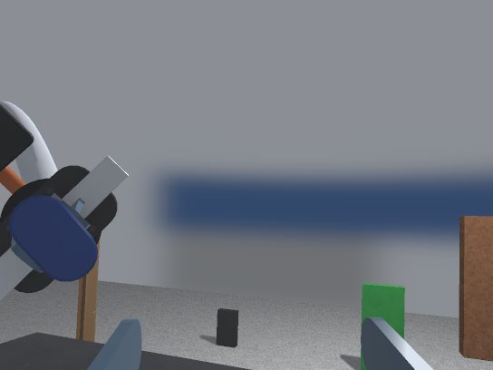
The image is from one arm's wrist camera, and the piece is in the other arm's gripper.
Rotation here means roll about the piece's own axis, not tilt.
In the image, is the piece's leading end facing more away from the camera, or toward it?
Toward
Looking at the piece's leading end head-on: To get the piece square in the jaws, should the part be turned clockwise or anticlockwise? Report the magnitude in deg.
Anticlockwise, 7 degrees
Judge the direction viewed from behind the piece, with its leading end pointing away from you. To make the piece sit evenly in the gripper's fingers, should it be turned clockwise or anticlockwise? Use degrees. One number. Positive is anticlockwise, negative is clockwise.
-7
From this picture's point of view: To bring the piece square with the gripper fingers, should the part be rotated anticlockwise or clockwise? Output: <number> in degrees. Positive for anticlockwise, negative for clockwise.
7
